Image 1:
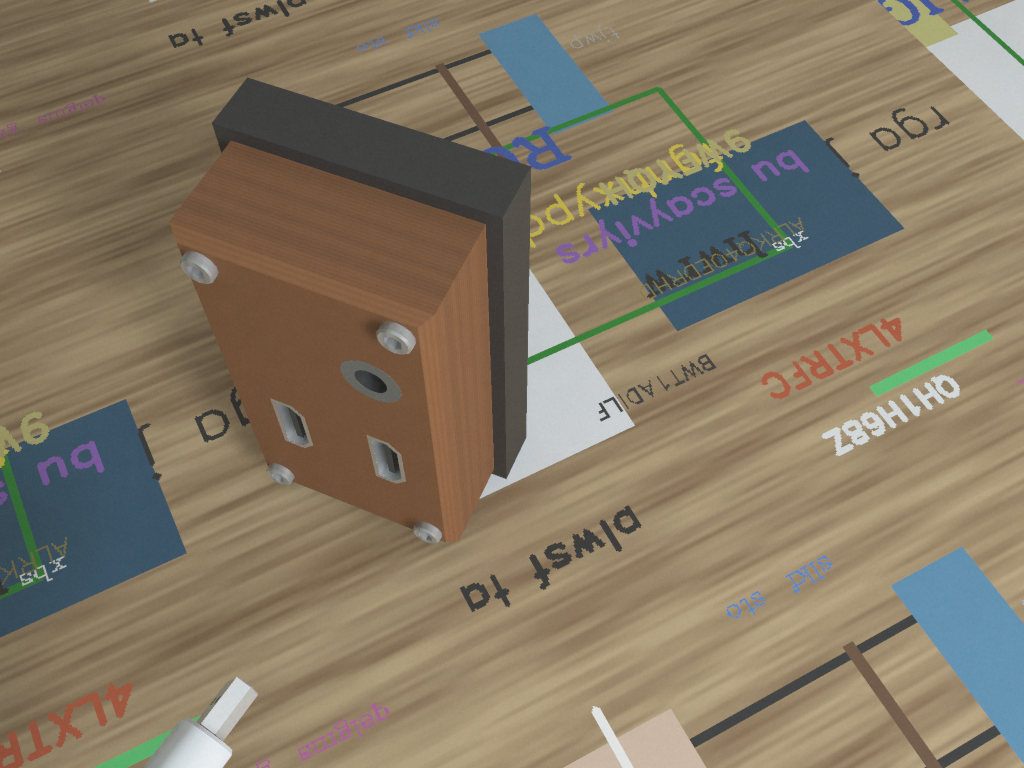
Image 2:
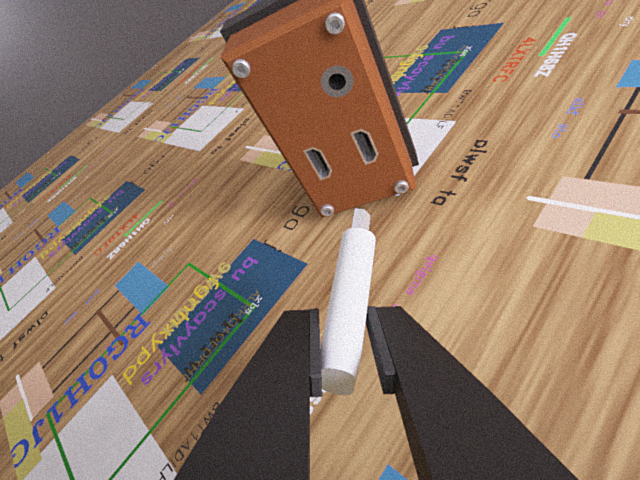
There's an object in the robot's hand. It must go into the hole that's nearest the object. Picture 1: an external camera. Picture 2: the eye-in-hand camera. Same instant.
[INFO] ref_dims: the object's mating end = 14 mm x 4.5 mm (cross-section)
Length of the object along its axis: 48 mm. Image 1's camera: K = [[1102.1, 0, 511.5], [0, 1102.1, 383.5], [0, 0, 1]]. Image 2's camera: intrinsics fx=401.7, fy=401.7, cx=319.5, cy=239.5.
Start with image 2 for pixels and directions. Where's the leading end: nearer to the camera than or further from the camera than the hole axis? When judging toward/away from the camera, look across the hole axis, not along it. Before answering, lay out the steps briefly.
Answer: Image 2: leading end at [361, 224], hole at [365, 146]
Image 1: leading end at [243, 686], hole at [387, 462]
Let g be the gap along the axis, d the offset away from image 2's camera, and s the offset to the right in image 2
s ≈ -3.0 mm
In image 2 it looks 22.7 mm out along the axis: 0.56 g + 0.83 d + 0.01 s = 22.7
In image 1 it looks 42.7 mm out along the axis: 0.92 g + 0.38 d = 42.7
Solving: g = 48.7 mm, d = -5.4 mm
Answer: Nearer

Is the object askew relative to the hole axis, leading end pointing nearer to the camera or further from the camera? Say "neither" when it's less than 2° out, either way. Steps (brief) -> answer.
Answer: Leading end at [361, 224]
30 mm back along its center line: [347, 312]
If it were straight, that would be at [365, 310]
The difference has a component of 3.4 px further from the camera
At about 2.21 px/mm, that's 3.4 / 2.21 = 1.5 mm
Its back end leans asin(1.5 / 30) = 3° that way, so its leading end points nearer to the camera
Answer: Nearer

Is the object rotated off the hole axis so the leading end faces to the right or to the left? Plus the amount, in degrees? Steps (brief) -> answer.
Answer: Leading end at [361, 224]
30 mm back along its center line: [347, 312]
If it were straight, that would be at [365, 310]
The difference has a component of 18.1 px to the left
At about 3.99 px/mm, that's 18.1 / 3.99 = 4.5 mm
Its back end leans asin(4.5 / 30) = 9° that way, so its leading end points to the right
Answer: Right, 9°

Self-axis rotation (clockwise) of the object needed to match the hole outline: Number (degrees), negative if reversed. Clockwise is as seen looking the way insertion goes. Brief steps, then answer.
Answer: Across its leading end, its midline runs from [354, 224] to [369, 225]
Matched to the hole, that would run from [354, 226] to [368, 223]
So it's rolled about 24° clockwise
Answer: -24

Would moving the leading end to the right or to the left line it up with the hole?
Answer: Right

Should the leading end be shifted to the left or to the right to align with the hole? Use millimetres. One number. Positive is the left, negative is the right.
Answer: -3.0
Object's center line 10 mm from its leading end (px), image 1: [203, 740]
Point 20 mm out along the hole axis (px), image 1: [337, 553]
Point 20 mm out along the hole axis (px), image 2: [368, 178]
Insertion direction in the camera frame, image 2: [0.04, -0.73, 0.68]
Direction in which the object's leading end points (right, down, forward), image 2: [0.18, -0.77, 0.62]
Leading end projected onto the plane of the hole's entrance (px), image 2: [357, 135]
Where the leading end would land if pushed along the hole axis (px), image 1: [378, 444]
